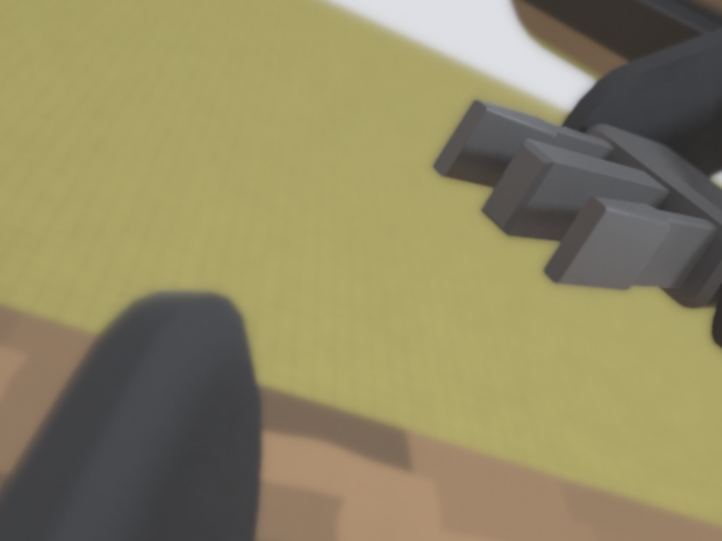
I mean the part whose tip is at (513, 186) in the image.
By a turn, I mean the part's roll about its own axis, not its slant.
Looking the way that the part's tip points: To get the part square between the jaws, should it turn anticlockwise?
No
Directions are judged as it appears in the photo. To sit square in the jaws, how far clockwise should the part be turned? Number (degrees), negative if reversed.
-4
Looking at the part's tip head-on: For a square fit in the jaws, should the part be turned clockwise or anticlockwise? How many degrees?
4 degrees anticlockwise
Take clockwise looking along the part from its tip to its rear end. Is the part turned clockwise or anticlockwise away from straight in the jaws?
Clockwise
